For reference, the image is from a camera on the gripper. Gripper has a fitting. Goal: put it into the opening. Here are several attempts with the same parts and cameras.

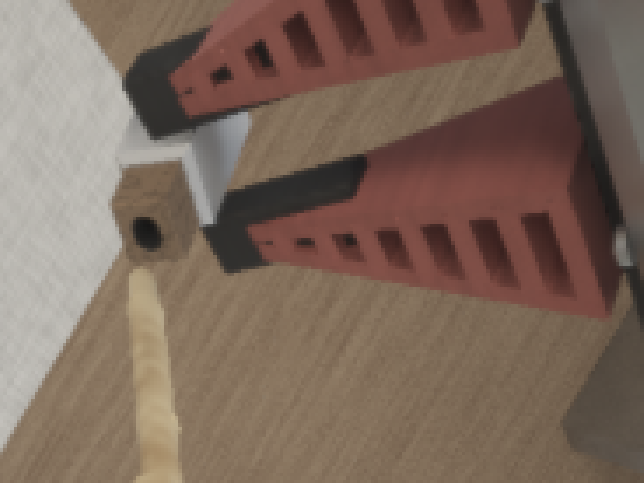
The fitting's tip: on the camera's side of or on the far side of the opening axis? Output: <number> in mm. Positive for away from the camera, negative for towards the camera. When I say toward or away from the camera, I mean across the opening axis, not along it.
0.6
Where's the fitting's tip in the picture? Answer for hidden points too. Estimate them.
(143, 284)
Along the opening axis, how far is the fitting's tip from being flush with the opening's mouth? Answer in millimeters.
8.7 mm

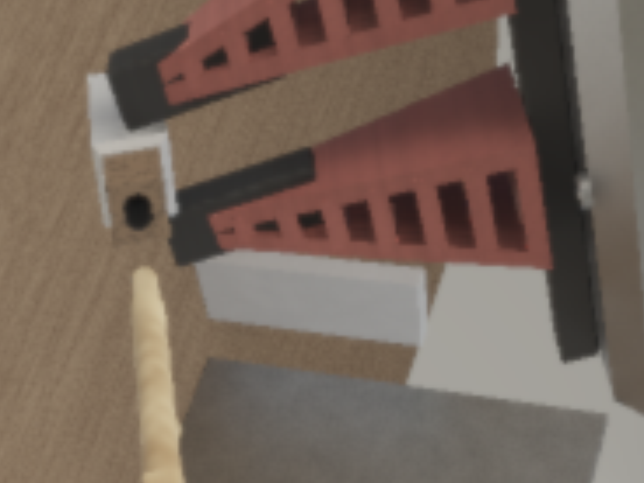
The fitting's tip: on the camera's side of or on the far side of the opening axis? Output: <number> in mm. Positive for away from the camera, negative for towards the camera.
0.0
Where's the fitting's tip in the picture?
(145, 283)
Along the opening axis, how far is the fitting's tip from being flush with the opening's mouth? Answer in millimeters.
20.0 mm

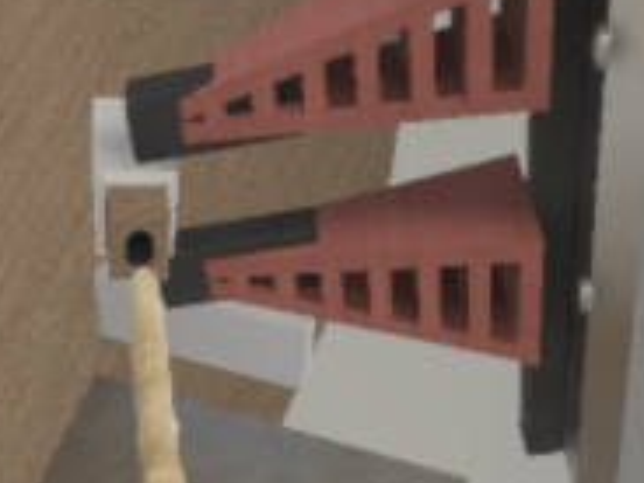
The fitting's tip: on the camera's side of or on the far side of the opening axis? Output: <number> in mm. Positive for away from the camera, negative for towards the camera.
0.0
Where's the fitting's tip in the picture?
(142, 284)
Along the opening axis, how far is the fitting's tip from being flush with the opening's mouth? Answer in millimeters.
9.4 mm

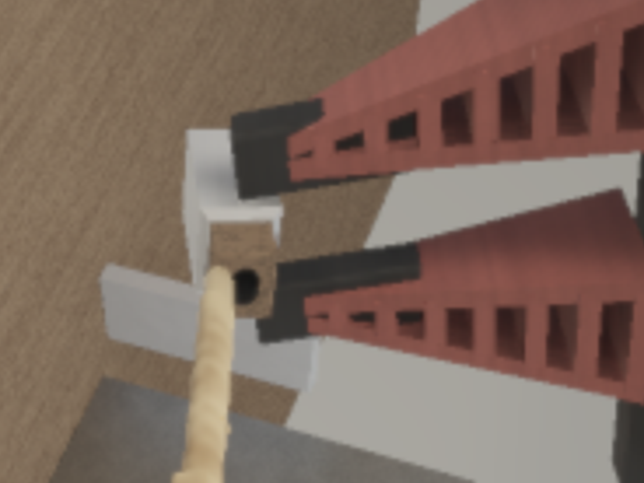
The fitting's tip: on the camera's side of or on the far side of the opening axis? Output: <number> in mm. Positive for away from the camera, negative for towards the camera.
-3.4
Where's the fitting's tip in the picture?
(219, 282)
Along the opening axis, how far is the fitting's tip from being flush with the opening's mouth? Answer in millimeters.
2.9 mm
